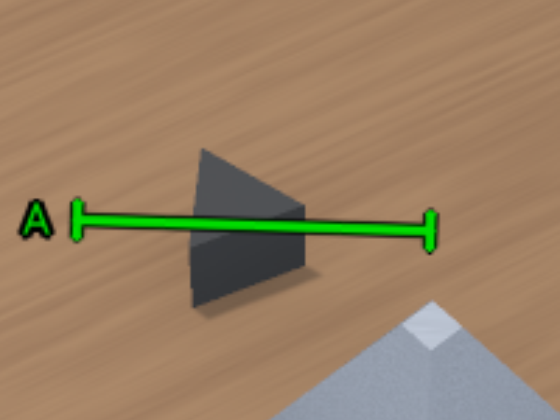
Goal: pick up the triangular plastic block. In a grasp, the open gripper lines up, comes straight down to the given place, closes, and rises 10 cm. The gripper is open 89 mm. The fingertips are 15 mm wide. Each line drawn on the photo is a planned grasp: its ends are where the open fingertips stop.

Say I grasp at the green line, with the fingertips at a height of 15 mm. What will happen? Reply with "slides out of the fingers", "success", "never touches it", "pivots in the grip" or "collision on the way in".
success
